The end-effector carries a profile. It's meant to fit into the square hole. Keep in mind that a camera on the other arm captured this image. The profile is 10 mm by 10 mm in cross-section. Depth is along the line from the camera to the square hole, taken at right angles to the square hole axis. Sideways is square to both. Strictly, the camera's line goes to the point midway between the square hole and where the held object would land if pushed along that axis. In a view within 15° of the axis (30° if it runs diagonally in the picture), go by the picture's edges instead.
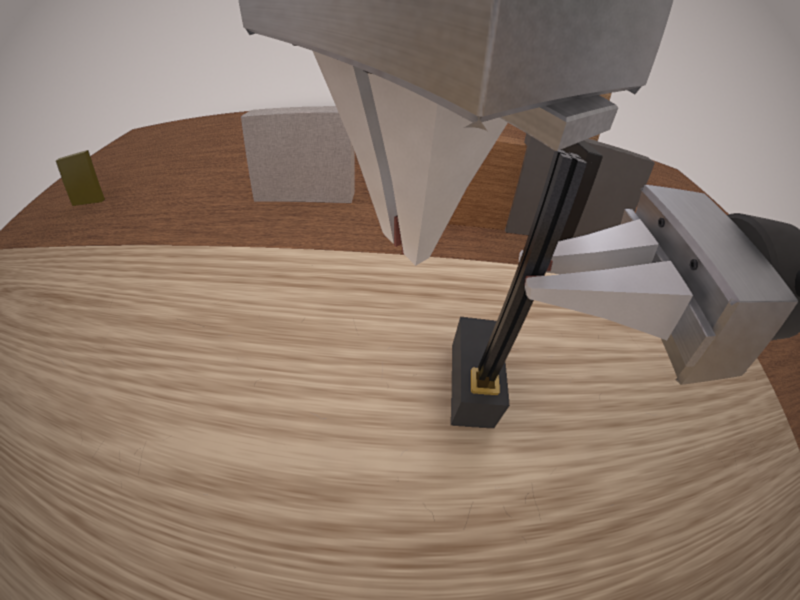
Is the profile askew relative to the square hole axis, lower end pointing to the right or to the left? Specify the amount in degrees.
0°
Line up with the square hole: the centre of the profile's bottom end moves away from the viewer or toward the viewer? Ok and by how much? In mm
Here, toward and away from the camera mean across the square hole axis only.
toward, 4.0 mm
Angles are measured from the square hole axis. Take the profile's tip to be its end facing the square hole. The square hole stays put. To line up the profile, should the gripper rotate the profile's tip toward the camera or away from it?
Rotate the tip 3° away from the camera.
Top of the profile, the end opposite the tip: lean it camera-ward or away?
Camera-ward
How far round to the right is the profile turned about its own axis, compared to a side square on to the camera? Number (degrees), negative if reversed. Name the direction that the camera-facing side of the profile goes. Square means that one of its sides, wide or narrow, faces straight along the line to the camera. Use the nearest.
+24
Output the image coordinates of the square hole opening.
(485, 380)
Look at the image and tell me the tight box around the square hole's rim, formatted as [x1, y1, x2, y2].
[475, 371, 495, 389]
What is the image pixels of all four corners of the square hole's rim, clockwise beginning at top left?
(475, 371), (494, 373), (495, 389), (476, 387)
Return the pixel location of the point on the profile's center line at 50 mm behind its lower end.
(513, 314)
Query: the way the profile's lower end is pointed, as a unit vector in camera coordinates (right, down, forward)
[-0.09, 0.74, 0.66]
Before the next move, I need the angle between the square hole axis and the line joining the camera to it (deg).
36°
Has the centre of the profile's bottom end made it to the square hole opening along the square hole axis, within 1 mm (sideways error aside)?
yes
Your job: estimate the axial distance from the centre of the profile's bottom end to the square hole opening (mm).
0.5 mm
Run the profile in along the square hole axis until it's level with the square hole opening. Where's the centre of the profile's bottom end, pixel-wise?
(486, 374)
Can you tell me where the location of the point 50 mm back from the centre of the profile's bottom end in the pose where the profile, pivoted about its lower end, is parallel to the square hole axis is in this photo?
(511, 317)
